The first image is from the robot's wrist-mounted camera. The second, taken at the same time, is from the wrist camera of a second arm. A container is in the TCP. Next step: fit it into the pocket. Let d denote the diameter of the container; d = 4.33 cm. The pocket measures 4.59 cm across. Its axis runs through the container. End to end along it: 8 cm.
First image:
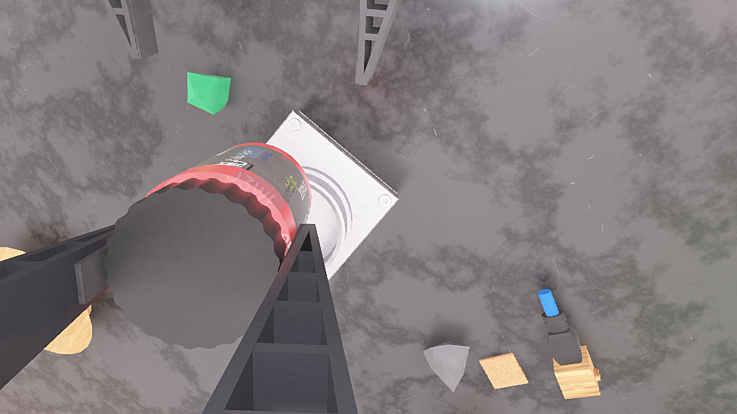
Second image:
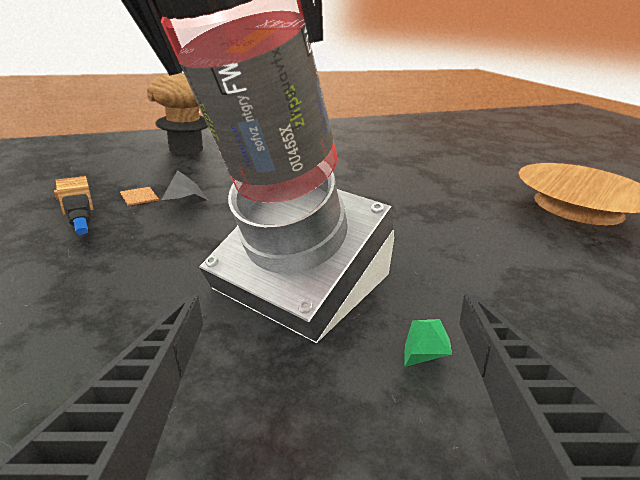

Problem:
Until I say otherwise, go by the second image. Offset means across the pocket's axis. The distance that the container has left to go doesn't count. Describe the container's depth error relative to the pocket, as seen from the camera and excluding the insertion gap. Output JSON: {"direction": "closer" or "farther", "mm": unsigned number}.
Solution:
{"direction": "closer", "mm": 21.5}

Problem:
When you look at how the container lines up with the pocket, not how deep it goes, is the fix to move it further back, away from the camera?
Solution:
Yes

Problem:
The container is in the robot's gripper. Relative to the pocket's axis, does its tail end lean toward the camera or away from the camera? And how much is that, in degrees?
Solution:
5° away

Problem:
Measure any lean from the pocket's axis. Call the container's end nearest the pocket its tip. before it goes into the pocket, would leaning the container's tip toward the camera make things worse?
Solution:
yes
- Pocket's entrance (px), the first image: [288, 232]
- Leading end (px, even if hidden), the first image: [258, 195]
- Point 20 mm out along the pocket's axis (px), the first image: [280, 242]
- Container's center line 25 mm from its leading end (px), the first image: [244, 211]
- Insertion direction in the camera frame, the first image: [0.00, -0.17, 0.99]
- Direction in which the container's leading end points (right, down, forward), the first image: [-0.04, -0.25, 0.97]
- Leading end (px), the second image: [286, 171]
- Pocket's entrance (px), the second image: [280, 187]
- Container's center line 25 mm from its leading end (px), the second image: [268, 117]
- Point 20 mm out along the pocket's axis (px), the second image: [270, 154]
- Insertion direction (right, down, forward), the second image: [0.17, 0.65, 0.74]
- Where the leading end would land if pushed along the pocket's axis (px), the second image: [299, 213]
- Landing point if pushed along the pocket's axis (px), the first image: [271, 187]

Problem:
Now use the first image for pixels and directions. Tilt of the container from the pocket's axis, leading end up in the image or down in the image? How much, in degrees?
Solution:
5° up

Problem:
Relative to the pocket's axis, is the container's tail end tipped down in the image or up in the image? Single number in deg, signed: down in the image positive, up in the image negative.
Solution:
5

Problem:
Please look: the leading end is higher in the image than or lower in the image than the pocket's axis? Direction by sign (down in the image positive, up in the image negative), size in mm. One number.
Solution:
-20.7

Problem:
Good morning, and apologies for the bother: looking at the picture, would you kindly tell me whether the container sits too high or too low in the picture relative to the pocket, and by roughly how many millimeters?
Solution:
Too high, by 20.7 mm
